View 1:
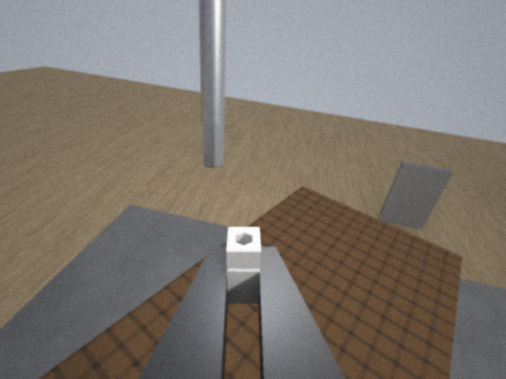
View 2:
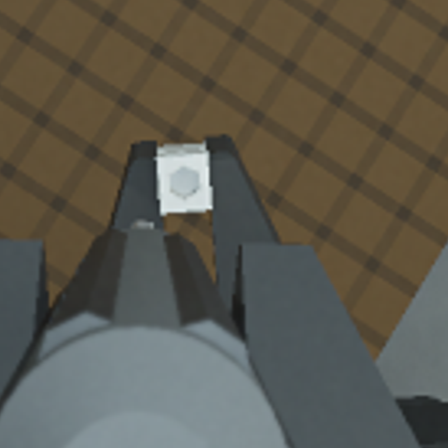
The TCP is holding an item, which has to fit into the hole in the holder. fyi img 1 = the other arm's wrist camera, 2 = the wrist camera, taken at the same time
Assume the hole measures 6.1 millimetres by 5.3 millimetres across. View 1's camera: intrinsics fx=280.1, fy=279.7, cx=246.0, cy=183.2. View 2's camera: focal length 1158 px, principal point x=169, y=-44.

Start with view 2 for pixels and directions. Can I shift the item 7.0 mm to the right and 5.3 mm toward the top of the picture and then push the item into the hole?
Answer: No. Swing the item's rear end 5° toward the bottom of the picture, pivoting on its tip. Roll it 14° clockwise, as seen from its rear end. Then make that move, and guide it straight in.

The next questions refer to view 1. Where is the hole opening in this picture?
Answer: x=243, y=237

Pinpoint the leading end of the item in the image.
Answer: x=212, y=164

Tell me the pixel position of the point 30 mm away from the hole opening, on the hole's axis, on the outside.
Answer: x=244, y=143

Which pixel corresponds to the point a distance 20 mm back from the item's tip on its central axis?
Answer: x=212, y=74

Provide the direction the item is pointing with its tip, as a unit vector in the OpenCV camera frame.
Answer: [-0.05, 0.90, 0.43]

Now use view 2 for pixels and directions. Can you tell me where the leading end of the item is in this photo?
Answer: x=141, y=234

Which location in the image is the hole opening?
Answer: x=183, y=183

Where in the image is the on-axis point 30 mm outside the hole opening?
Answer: x=184, y=205

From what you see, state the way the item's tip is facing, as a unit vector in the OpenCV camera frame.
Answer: [-0.02, 0.16, 0.99]

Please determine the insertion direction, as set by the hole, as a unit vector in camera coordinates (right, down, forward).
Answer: [0.01, 0.08, 1.00]

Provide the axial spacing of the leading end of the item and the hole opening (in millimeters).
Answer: 26.5

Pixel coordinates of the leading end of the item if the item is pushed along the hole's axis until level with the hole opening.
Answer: x=146, y=212

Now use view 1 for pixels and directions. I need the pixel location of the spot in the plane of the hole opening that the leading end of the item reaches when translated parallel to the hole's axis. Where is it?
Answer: x=217, y=248

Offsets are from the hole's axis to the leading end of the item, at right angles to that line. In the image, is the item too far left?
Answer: Yes
